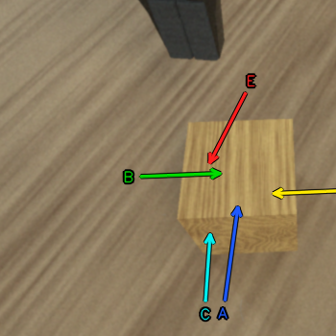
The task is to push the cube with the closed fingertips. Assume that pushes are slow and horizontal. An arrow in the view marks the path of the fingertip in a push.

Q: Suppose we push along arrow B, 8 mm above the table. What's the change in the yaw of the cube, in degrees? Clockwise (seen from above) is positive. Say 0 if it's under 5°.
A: 27
